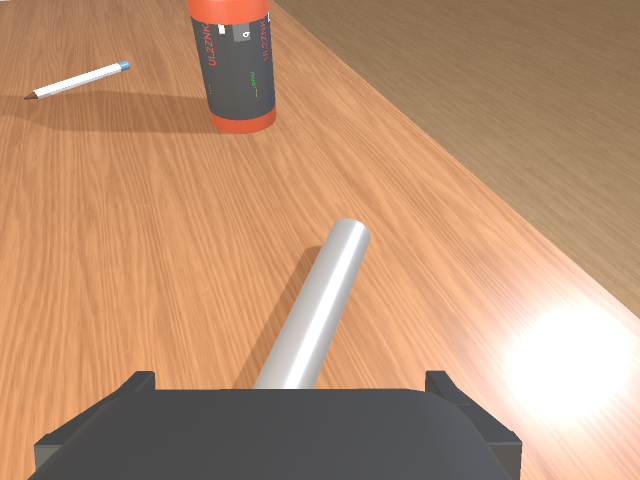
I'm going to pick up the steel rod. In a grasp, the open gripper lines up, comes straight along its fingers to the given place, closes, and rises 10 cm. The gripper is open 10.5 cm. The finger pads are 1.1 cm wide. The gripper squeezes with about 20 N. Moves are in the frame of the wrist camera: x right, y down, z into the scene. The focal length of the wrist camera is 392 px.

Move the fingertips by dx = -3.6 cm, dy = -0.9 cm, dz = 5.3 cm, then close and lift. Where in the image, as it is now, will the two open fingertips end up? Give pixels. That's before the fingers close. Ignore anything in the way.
[130, 332] and [330, 332]

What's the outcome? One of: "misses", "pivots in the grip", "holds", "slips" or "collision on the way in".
slips
